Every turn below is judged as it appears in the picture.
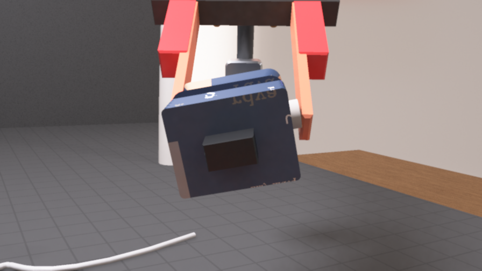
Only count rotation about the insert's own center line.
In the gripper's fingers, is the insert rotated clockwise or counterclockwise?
Counterclockwise
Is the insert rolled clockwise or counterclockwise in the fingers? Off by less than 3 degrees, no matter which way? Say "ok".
Counterclockwise
